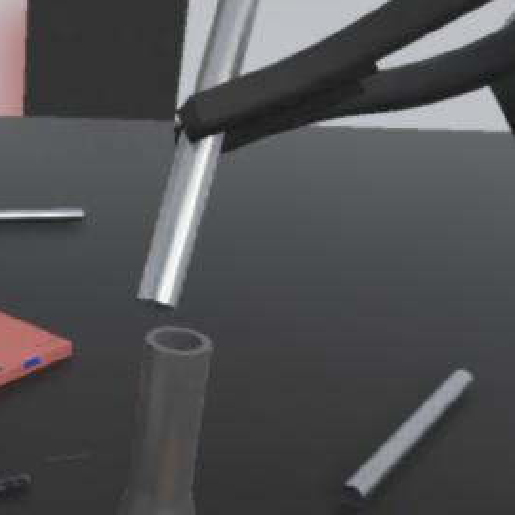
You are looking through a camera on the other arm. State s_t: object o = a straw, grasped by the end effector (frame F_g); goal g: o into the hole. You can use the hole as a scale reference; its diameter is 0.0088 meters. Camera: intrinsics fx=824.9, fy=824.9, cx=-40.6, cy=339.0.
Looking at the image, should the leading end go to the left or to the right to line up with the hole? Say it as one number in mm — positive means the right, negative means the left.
+5

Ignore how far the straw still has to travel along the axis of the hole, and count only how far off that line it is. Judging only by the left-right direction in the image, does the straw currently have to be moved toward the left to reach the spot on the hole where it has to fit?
No

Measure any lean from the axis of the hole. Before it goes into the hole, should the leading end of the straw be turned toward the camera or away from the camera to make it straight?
away

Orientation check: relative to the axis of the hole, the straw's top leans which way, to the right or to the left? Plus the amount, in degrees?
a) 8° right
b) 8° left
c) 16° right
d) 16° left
a

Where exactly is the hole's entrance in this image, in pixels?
(178,340)

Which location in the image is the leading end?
(156,304)

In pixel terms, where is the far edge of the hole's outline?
(179,330)

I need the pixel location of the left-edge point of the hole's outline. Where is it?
(154,337)

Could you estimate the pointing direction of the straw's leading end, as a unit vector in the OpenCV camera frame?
[-0.28, 0.96, -0.09]

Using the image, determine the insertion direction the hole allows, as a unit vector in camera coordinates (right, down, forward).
[0.00, 0.91, 0.42]

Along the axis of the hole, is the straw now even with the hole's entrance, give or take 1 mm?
No

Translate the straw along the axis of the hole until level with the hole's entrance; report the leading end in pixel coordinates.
(152,338)

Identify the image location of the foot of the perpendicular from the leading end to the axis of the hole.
(182,306)
